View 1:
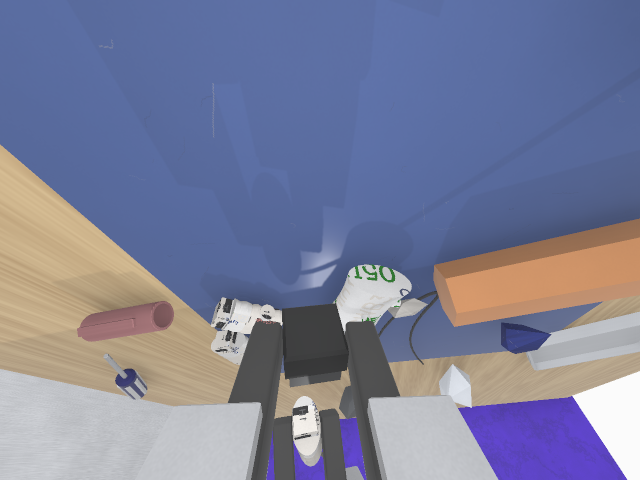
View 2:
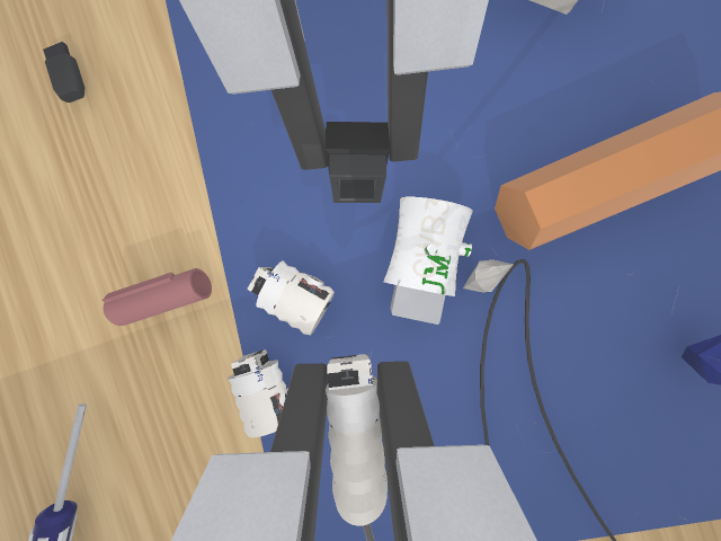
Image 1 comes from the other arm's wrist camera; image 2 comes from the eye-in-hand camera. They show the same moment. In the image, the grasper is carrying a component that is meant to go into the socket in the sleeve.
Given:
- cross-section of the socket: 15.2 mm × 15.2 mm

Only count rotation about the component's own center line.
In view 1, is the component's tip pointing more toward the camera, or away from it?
toward
